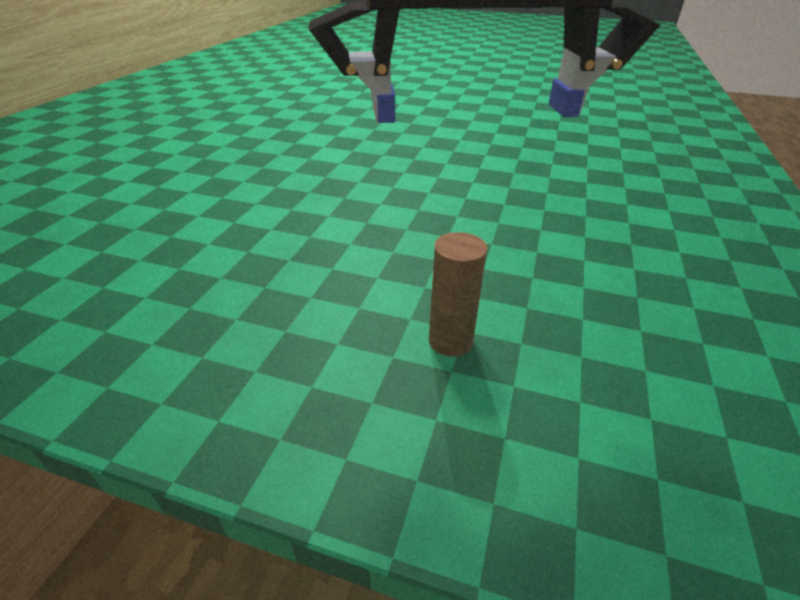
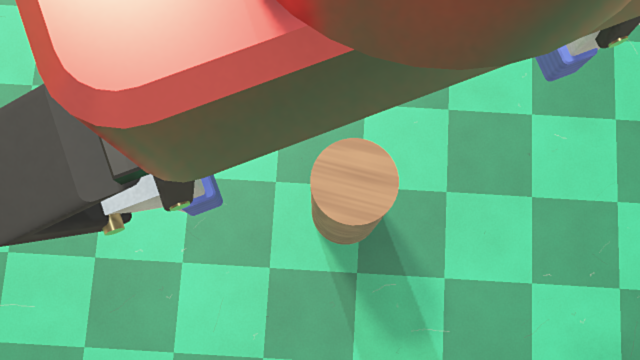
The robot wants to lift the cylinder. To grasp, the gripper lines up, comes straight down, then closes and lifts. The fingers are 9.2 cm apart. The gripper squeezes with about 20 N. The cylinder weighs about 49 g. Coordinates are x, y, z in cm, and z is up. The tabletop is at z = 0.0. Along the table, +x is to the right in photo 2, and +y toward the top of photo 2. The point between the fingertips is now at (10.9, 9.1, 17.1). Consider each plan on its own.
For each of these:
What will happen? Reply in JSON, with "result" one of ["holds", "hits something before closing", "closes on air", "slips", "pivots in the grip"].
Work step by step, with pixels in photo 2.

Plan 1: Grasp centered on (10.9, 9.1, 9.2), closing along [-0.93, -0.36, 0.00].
Open fingertips: (242, 205) and (464, 122)
Their height above the table: 9.2 cm
Way in: clear.
Between the pads: nothing. They close 0.5 cm short of it.
Answer: {"result": "closes on air"}

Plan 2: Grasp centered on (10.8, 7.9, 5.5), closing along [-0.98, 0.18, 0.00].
Open fingertips: (244, 189) and (452, 226)
Their height above the table: 5.5 cm
Way in: clear.
The fingers overlap it by 3.2 cm from their tips.
Width at the pads: 3.4 cm
Once gripped, the pads press on it head-on.
Weight: about 49 g
Center of mass: (349, 198), 0.7 cm horizontally from the middle of where it's gripped
The pads can hold that.
Answer: {"result": "holds"}

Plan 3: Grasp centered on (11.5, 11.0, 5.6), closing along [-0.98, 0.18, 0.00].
Open fingertips: (261, 119) and (465, 156)
Their height above the table: 5.6 cm
Way in: clear.
The fingers overlap it by 3.0 cm from their tips.
They meet a corner or a slope.
That's too steep for friction to hold.
Answer: {"result": "slips"}

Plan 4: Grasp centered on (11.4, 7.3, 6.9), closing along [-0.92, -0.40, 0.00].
Open fingertips: (262, 263) and (465, 175)
Their height above the table: 6.9 cm
Way in: clear.
The fingers overlap it by 1.8 cm from their tips.
Width at the pads: 3.3 cm
Once gripped, the pads press on it about 10° from head-on.
Weight: about 49 g
Center of mass: (349, 198), 1.1 cm horizontally from the middle of where it's gripped
The pads can hold that.
Answer: {"result": "holds"}

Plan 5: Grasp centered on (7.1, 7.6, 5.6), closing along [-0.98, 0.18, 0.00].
Open fingertips: (159, 196) and (367, 234)
Their height above the table: 5.6 cm
Way in: a finger hits the cylinder at (379, 199).
Answer: {"result": "hits something before closing"}
